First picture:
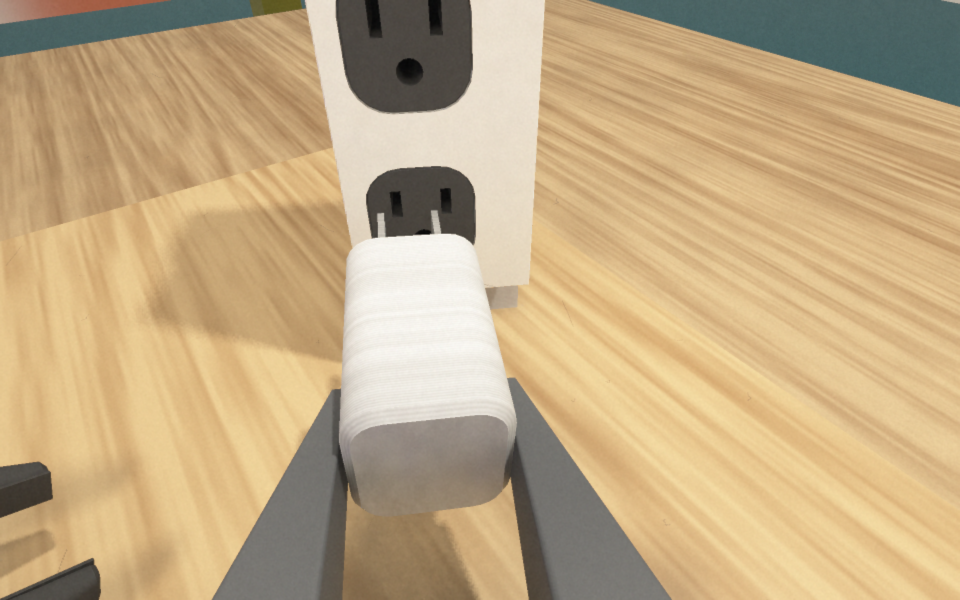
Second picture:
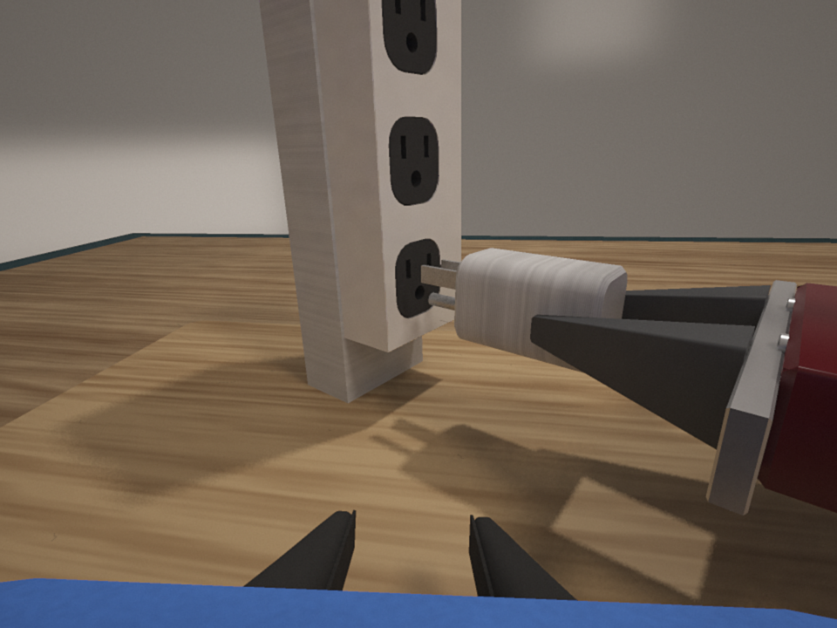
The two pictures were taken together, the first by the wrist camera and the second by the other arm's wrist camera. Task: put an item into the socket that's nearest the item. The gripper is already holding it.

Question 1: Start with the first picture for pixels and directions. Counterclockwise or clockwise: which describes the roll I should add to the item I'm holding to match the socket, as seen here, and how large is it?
Counterclockwise, 2.3°.
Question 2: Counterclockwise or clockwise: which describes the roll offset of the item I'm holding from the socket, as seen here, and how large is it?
Clockwise, 2.3°.
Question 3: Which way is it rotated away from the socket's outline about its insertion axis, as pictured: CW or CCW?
CW
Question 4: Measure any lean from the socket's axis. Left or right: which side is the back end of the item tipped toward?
Right
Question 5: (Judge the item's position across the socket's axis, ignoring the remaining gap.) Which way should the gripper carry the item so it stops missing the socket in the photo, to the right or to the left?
It should carry it to the right.
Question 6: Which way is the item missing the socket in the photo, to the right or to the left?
It's missing it to the left.
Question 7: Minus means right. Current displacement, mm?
3.7 mm
